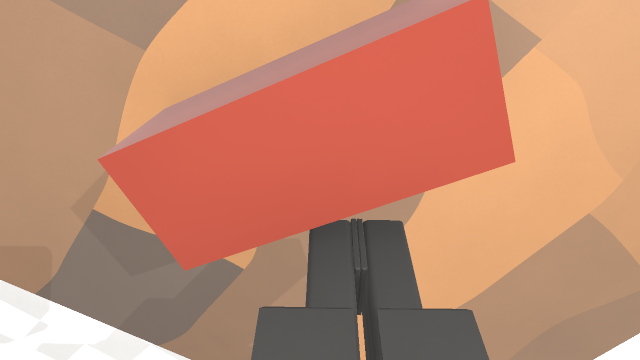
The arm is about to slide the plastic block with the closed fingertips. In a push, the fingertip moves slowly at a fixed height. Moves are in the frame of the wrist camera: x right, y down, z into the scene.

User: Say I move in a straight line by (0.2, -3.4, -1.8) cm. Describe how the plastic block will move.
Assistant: It slides, and turns counterclockwise by about 15° (seen from above).
